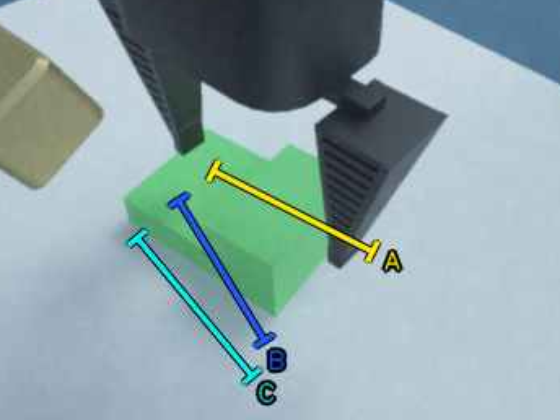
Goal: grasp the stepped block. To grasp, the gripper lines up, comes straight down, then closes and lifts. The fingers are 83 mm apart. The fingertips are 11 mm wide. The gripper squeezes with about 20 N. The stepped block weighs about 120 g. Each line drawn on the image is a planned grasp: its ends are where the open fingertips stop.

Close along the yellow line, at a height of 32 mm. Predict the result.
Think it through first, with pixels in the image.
Open fingertips: (213, 170) and (372, 251)
Way in: clear.
The fingers overlap it by 4 mm from their tips.
Width at the pads: 35 mm
Once gripped, the pads press on it head-on.
Weight: about 120 g
Center of mass: (250, 212), 19 mm horizontally from the middle of where it's gripped
The pads can hold that.
Answer: It's held firmly, and lifts cleanly.
